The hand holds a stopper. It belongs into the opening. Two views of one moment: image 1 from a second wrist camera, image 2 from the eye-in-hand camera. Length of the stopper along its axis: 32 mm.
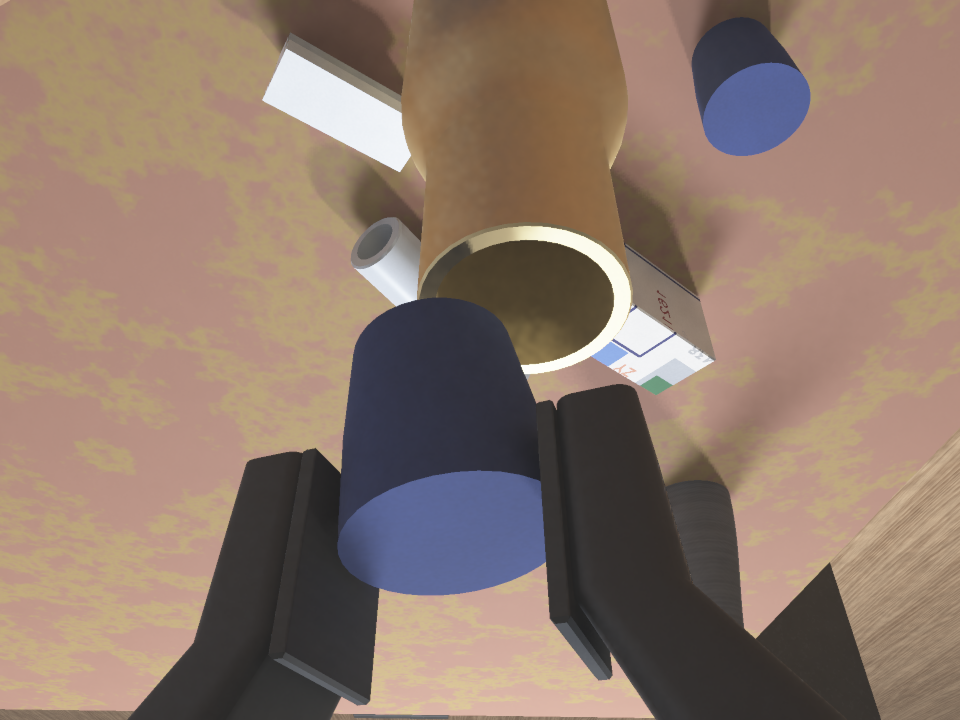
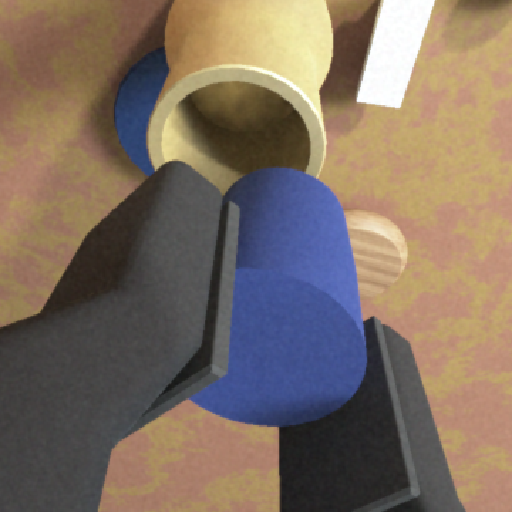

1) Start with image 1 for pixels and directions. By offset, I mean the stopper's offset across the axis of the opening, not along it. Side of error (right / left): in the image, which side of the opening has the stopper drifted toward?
Left
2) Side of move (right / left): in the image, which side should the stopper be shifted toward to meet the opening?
Right
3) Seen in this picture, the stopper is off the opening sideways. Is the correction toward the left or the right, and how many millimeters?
Toward the right, 15 mm
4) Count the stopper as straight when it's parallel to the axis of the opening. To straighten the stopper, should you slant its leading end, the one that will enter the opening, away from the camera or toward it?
toward
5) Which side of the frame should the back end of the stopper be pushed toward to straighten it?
Left
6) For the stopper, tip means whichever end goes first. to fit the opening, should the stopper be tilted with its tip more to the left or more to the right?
right
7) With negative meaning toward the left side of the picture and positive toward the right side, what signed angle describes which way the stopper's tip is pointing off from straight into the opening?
-8°
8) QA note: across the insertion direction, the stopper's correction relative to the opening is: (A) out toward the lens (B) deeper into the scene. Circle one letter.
A
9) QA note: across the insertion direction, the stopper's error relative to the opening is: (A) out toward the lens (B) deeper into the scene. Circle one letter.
B
